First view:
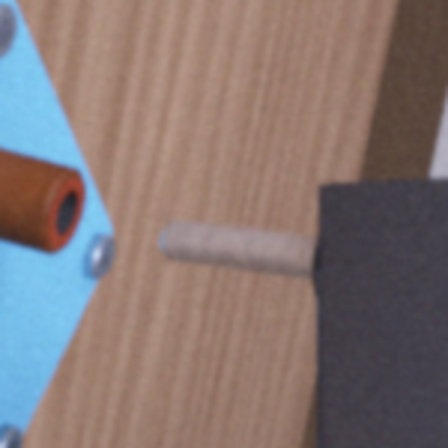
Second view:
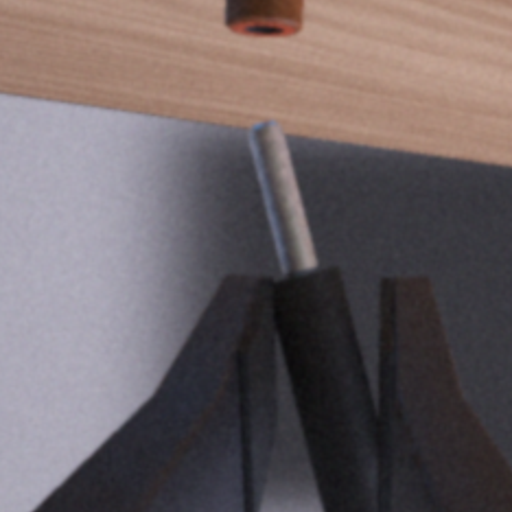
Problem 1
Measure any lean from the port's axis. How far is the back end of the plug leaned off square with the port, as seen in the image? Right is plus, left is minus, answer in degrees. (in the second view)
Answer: 15.1°
